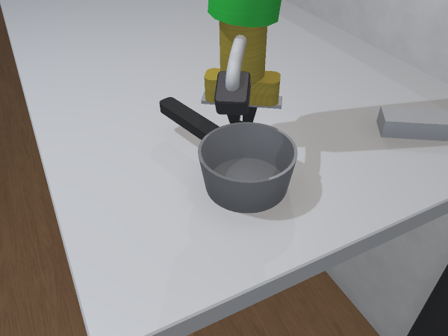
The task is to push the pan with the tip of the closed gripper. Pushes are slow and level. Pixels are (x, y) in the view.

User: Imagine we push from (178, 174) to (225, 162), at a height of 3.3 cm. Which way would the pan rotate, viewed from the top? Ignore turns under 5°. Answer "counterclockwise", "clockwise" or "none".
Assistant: none
